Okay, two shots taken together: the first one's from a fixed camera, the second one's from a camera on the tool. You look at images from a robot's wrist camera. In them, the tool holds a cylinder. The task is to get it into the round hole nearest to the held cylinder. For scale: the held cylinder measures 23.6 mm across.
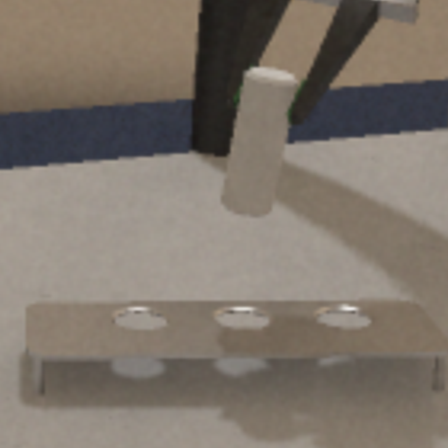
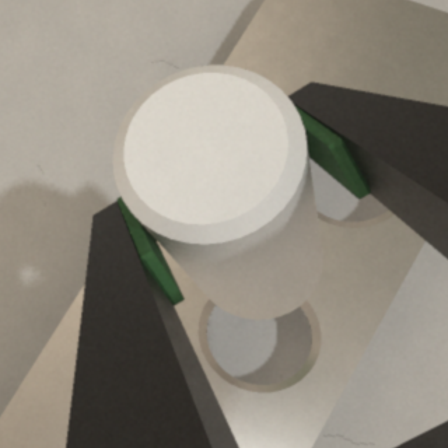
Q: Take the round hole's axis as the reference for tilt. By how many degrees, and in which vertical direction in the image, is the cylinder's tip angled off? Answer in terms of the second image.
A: 4° up
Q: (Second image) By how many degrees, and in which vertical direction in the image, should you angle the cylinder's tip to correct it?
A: 4° down
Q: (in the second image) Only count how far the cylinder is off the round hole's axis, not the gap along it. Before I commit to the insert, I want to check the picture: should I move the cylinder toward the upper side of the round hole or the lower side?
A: Move it toward the lower side in the picture.
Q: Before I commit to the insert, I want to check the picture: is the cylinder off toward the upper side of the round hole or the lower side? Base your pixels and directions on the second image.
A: It's off toward the upper side in the picture.
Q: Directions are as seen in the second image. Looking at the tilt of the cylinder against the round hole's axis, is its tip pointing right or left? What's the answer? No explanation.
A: Right
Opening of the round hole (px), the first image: (242,317)
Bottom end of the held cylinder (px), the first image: (245,209)
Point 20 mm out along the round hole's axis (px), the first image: (244,277)
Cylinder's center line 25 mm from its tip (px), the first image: (255,157)
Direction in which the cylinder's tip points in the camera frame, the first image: [-0.13, 0.93, 0.34]
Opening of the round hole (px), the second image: (258,333)
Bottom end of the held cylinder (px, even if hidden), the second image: (257,259)
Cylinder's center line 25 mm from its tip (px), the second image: (241,226)
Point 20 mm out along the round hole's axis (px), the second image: (260,313)
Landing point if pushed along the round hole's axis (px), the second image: (253,323)
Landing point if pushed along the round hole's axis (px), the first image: (240,319)
